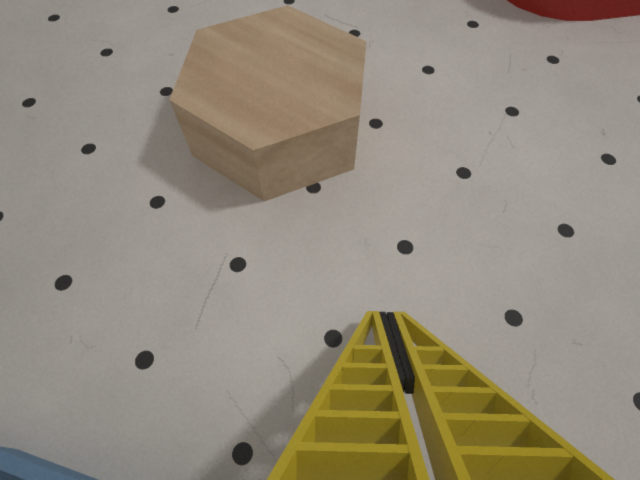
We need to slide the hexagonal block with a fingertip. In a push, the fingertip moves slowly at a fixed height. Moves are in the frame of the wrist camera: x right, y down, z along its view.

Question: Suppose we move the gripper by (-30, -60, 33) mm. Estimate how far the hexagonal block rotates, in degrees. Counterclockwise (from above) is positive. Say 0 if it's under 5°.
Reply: 0

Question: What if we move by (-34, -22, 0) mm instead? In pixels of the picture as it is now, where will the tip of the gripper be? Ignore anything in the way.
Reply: (275, 246)

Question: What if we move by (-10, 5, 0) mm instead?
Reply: (352, 332)
